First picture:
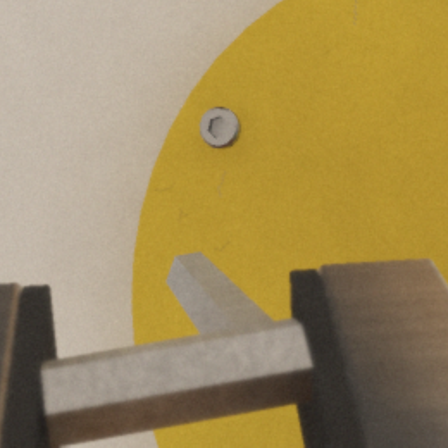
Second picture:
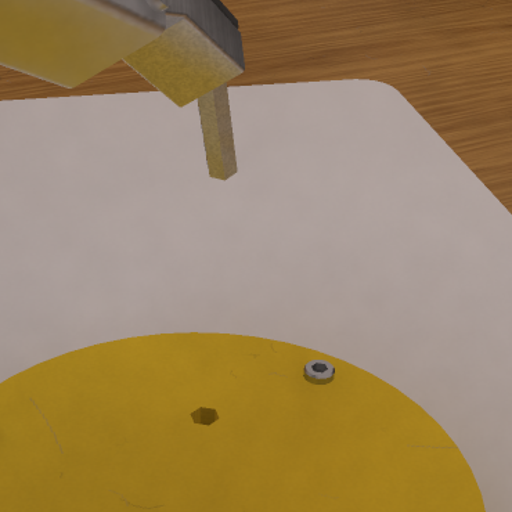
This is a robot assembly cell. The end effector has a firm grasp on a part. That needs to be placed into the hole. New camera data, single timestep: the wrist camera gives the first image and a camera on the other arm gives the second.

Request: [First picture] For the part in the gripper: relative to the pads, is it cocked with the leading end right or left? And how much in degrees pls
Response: 5.1° left
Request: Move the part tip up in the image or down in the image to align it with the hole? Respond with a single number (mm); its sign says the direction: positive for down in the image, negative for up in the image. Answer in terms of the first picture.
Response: 2
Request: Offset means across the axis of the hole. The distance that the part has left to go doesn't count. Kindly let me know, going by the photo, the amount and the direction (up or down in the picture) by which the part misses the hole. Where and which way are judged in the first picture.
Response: Up, 2 mm
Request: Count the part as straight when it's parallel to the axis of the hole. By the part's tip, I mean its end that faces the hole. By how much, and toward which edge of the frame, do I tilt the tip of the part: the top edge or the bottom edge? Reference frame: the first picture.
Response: 7.1° toward the bottom edge
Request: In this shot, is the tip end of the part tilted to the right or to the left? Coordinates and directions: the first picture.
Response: It's tilted to the left.
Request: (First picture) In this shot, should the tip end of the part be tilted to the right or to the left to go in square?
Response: It should be tilted to the right.
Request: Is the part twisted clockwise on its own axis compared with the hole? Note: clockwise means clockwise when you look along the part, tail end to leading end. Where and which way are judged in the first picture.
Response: Yes
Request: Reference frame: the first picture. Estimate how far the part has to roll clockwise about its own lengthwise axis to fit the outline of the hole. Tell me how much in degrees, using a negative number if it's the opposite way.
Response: -8.0
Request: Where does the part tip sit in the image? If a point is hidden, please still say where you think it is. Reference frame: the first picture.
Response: (191, 277)
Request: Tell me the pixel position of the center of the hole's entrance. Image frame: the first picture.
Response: (310, 289)
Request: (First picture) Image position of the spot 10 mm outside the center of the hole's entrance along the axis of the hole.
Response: (297, 290)
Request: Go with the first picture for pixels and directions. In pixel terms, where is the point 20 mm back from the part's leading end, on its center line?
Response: (216, 306)
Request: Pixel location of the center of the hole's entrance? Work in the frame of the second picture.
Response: (204, 416)
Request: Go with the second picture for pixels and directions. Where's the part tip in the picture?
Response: (222, 169)
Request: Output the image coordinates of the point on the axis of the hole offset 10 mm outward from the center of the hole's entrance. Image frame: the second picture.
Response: (205, 376)
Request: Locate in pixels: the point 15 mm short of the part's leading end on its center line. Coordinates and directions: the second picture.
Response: (214, 113)
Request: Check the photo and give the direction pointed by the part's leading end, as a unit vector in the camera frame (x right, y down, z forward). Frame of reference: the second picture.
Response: [0.01, 0.59, 0.81]
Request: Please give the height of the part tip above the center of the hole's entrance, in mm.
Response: 54
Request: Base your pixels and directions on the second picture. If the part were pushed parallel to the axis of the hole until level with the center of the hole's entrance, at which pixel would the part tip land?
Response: (214, 408)
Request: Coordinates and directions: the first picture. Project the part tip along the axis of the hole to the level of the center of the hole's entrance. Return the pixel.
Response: (294, 274)
